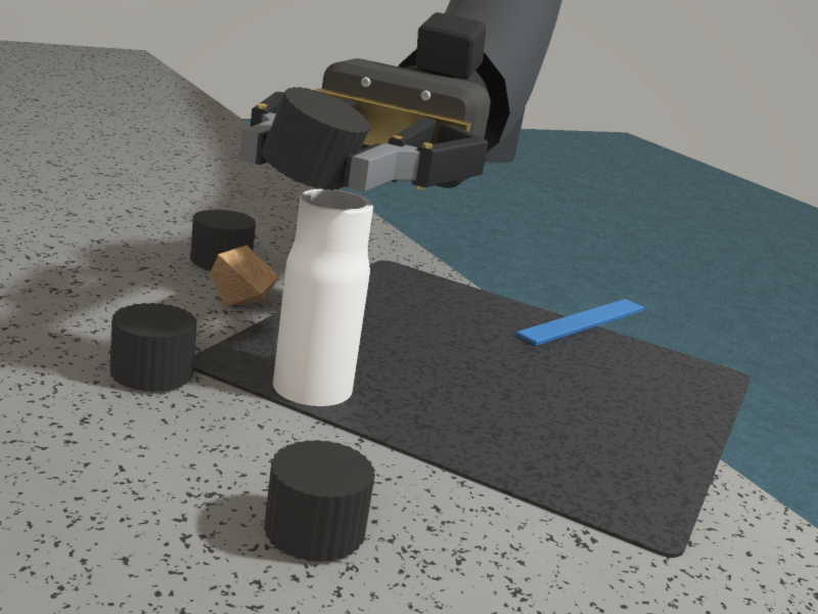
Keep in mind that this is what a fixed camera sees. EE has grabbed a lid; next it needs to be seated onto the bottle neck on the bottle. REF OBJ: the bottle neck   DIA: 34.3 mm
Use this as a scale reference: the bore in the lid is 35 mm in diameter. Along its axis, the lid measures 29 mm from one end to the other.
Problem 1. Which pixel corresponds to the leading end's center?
(304, 166)

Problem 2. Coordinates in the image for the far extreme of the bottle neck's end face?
(337, 190)

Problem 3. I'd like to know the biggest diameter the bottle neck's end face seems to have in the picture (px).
71

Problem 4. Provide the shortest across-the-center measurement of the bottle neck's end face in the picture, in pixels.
20

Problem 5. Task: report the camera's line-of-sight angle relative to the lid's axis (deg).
69

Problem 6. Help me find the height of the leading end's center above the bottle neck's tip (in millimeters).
17

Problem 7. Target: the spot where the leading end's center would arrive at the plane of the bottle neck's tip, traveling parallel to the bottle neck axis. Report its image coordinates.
(299, 203)

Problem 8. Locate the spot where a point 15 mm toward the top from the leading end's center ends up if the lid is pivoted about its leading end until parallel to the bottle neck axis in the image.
(307, 133)

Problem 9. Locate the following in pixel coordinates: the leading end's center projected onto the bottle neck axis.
(341, 164)

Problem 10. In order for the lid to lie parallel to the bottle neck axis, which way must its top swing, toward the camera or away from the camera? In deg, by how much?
7° away

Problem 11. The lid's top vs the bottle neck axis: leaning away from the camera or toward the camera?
toward

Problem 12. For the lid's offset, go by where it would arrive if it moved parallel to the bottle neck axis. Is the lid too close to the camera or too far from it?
Too close

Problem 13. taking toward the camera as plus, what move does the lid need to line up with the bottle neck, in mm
-13 mm
